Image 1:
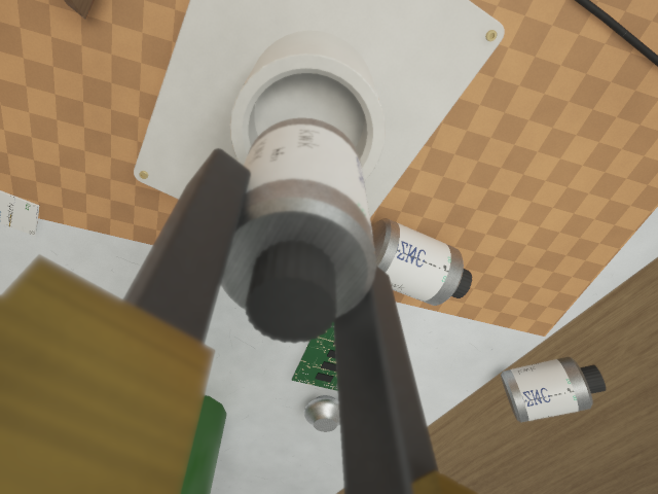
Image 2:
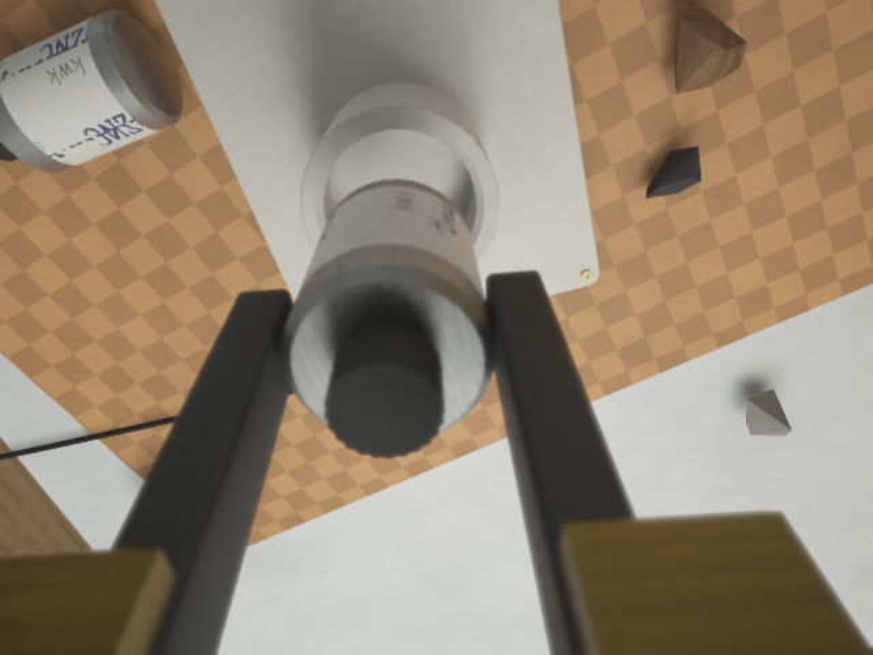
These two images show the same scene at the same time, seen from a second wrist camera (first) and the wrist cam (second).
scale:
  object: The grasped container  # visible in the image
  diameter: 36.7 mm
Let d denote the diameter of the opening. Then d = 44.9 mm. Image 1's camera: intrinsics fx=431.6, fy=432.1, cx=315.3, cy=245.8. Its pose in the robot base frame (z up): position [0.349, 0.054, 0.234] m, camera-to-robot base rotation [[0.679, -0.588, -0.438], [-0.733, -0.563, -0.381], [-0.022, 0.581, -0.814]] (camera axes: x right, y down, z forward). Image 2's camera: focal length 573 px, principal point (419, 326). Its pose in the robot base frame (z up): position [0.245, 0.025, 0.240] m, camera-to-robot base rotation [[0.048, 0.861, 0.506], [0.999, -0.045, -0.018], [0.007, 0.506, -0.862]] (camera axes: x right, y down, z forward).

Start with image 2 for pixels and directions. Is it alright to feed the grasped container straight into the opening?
Yes. It's lined up and straight, so guide it straight in.
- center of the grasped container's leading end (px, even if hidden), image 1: (303, 172)
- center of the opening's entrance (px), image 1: (307, 137)
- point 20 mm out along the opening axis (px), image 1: (305, 159)
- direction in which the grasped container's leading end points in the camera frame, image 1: [0.02, -0.58, 0.81]
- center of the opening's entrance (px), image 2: (400, 211)
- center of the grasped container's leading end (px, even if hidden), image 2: (397, 250)
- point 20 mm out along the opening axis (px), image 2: (398, 236)
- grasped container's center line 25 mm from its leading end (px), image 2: (393, 297)
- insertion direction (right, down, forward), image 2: [-0.01, -0.51, 0.86]
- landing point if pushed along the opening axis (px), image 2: (399, 210)
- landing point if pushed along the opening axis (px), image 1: (307, 137)
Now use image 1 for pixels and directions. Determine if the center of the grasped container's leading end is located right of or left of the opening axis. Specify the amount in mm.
0.1 mm left
